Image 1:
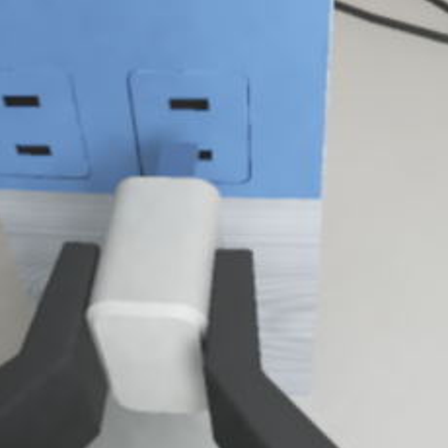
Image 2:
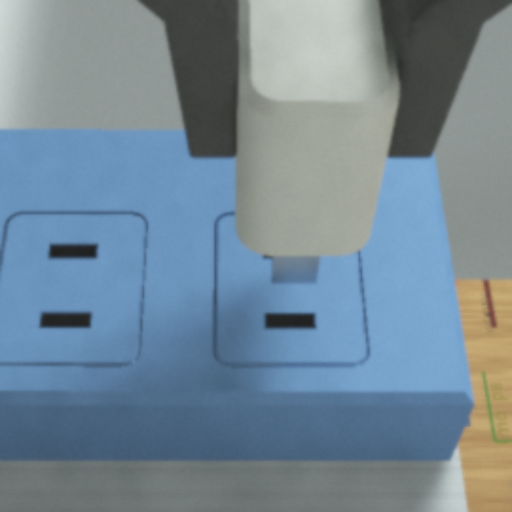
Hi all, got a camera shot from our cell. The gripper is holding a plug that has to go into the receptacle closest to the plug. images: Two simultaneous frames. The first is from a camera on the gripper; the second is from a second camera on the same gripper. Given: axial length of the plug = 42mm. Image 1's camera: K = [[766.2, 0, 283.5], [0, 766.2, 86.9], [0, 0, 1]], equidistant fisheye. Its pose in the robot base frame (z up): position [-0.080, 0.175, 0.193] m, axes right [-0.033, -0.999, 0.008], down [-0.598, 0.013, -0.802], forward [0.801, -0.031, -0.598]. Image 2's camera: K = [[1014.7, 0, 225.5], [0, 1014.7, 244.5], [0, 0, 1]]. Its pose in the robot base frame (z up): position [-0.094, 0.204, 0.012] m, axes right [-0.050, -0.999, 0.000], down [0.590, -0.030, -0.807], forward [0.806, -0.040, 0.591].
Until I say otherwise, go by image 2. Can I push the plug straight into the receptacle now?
Yes. It's lined up and straight, so guide it straight in.
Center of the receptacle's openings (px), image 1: (191, 130)
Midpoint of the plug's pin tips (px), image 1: (183, 170)
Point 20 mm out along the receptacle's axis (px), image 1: (178, 204)
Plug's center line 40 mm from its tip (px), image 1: (156, 354)
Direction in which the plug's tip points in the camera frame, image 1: [0.01, -0.60, 0.80]
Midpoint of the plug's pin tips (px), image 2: (291, 243)
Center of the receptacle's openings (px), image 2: (288, 285)
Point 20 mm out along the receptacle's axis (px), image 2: (296, 203)
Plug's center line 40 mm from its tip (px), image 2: (313, 31)
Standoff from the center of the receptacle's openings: 11.1 mm
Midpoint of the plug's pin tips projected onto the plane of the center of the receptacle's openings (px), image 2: (287, 286)
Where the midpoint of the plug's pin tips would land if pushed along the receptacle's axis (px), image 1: (190, 131)
